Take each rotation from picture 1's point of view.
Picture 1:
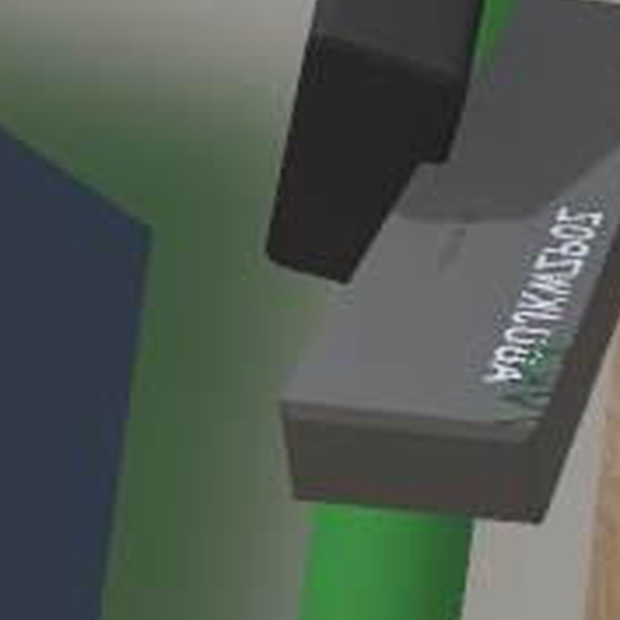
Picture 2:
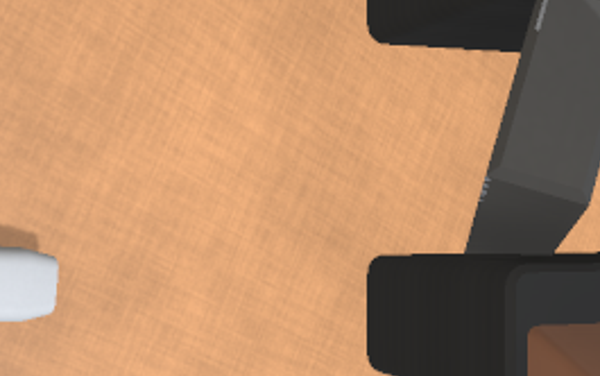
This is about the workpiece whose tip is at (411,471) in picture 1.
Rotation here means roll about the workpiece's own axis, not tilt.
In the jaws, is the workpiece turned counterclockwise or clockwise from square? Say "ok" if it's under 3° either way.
counterclockwise

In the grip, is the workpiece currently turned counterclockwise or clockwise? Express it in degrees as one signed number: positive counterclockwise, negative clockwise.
16
